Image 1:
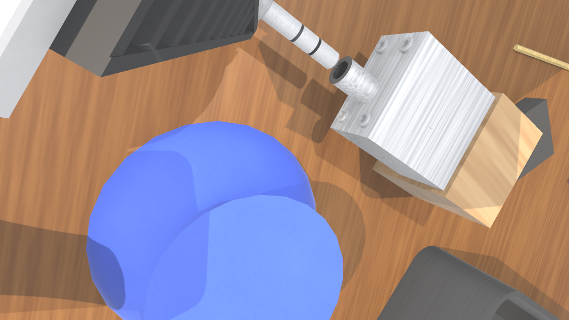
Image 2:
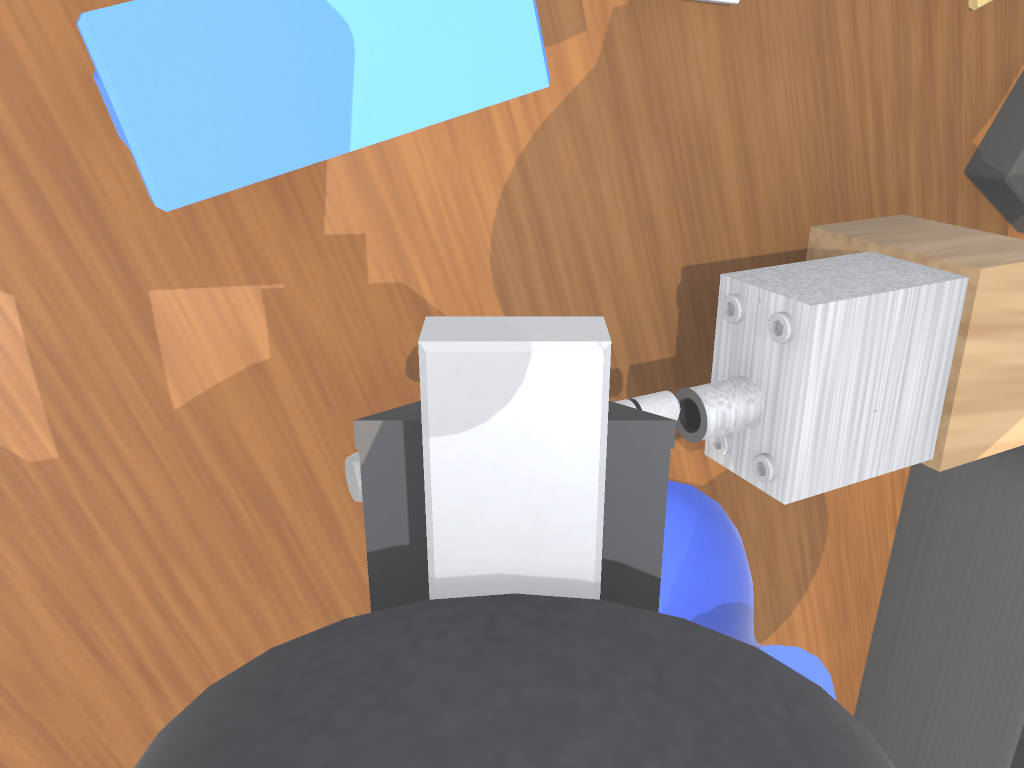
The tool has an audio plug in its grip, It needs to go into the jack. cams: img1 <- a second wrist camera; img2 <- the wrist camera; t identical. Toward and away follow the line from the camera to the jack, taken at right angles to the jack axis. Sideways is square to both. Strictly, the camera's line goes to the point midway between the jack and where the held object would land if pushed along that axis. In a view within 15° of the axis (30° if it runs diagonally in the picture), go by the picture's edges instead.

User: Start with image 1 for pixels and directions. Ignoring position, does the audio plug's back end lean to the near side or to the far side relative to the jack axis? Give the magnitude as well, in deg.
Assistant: 0°
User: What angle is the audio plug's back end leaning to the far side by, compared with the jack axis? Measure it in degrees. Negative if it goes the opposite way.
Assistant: 0
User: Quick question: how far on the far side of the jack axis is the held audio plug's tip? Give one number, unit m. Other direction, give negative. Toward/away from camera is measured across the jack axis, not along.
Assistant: 0.0026
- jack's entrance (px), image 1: (340, 70)
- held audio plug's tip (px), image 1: (334, 62)
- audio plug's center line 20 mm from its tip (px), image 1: (289, 26)
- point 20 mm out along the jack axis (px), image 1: (295, 34)
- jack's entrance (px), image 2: (689, 415)
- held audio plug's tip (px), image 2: (673, 406)
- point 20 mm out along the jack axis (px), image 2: (600, 436)
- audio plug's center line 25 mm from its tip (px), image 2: (559, 432)
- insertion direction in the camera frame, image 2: [0.89, -0.17, 0.43]
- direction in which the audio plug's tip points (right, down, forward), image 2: [0.89, -0.17, 0.43]
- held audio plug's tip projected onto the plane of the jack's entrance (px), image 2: (682, 403)
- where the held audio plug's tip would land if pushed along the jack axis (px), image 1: (339, 66)
